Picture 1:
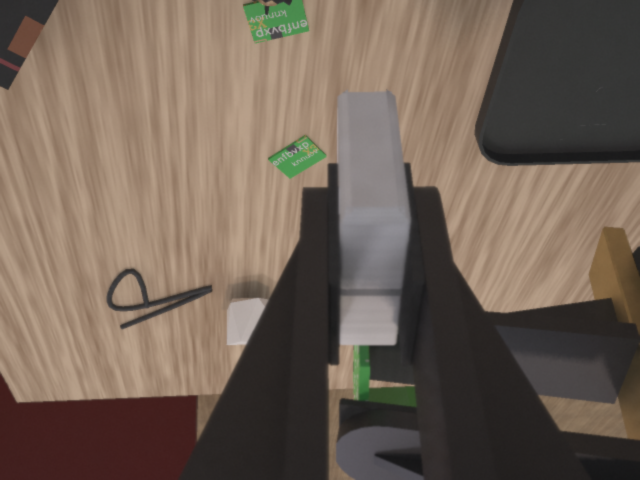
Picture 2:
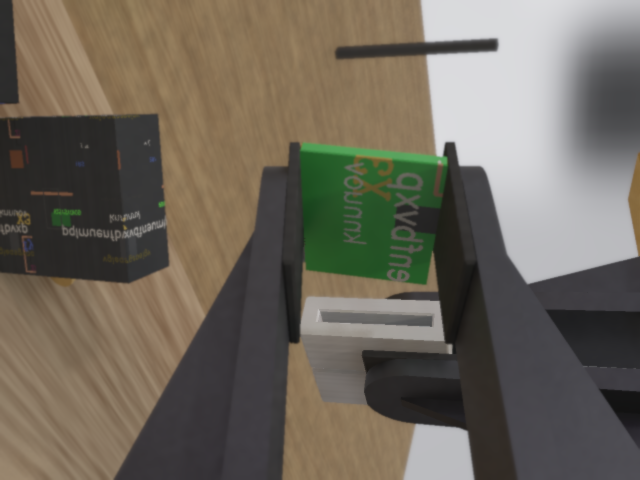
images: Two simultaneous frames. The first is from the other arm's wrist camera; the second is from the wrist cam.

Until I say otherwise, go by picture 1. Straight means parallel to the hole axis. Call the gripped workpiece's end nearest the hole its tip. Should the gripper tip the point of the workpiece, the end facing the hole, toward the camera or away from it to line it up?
Toward the camera

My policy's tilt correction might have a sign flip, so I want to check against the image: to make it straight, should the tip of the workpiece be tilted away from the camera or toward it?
The tip should be tilted toward the camera.

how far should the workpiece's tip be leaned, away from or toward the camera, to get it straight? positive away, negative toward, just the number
-9°
